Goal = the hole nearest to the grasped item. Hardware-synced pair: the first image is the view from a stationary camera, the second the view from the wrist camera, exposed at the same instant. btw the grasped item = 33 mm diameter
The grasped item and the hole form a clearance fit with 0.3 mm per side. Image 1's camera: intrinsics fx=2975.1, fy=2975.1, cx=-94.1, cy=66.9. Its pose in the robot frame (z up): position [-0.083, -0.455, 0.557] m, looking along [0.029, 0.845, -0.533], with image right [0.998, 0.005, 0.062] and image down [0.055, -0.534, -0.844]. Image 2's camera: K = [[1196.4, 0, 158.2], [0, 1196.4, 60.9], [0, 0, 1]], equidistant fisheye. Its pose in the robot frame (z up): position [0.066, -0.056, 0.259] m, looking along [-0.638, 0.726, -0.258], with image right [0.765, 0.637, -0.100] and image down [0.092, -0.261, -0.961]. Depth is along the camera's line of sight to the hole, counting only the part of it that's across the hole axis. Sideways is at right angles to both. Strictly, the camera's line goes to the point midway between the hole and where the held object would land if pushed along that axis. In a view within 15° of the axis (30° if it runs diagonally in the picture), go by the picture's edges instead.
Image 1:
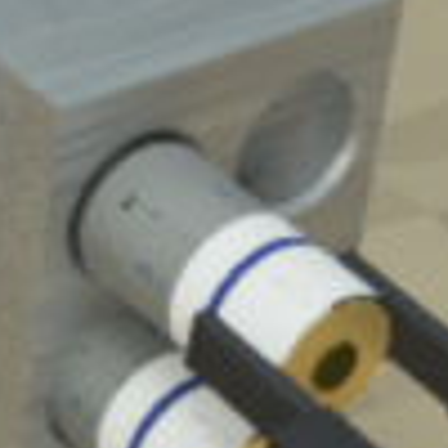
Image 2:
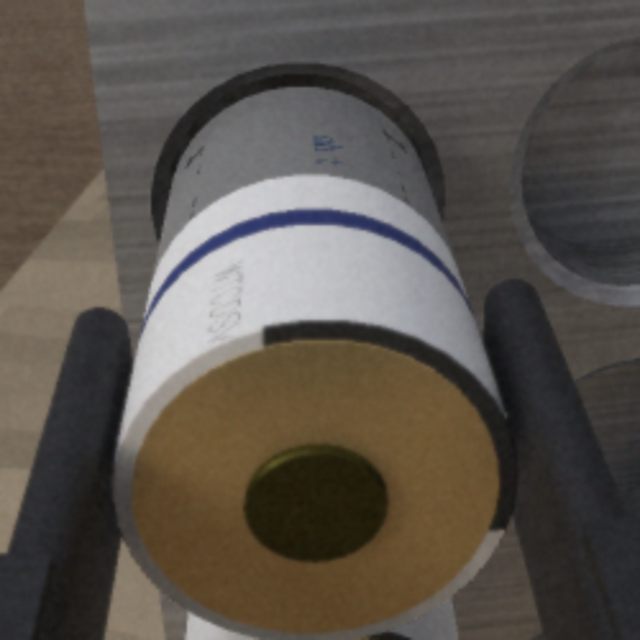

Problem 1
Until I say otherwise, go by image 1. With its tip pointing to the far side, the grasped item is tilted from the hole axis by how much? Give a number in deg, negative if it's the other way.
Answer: 0
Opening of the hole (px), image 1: (137, 205)
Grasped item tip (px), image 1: (140, 209)
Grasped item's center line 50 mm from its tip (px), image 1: (296, 335)
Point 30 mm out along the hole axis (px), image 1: (228, 279)
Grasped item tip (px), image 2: (299, 210)
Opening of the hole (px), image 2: (298, 205)
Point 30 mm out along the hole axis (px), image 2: (305, 314)
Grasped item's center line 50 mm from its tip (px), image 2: (312, 427)
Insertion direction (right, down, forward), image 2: [0.09, -0.27, 0.96]
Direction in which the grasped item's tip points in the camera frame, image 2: [0.09, -0.27, 0.96]
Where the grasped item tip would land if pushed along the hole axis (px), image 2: (299, 207)
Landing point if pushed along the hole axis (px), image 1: (137, 206)
